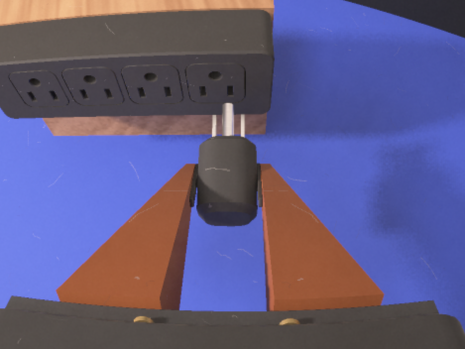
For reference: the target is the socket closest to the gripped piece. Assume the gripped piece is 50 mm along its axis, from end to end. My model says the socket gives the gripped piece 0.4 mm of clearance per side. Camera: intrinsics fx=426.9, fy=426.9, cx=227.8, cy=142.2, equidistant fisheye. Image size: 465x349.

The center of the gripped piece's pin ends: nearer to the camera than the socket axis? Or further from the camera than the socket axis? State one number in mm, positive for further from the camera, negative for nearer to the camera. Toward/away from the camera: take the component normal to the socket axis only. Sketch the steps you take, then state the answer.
Tip at (228, 111), socket at (216, 84)
Gap along the axis ≈ 11.8 mm
Pushed straight in, it lands at (228, 91)
Its miss has a component of 6.4 px further from the camera
Scale that way ≈ 1.36 px/mm
Offset = 6.4 / 1.36 = 4.7 mm
So: 4.7
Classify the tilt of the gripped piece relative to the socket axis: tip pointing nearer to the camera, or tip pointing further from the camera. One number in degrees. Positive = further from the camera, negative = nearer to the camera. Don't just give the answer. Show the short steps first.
If it were straight, the gripped piece would be seen about 54° from end-on
It's seen about 59° from end-on
Its back end leans 59 - 54 = 5° further from the camera, so its tip points nearer to the camera
So: -5
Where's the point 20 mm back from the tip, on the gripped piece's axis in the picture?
(227, 152)
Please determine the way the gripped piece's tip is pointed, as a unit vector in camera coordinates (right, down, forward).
[0.01, -0.89, 0.45]
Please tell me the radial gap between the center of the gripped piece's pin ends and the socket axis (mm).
7.5
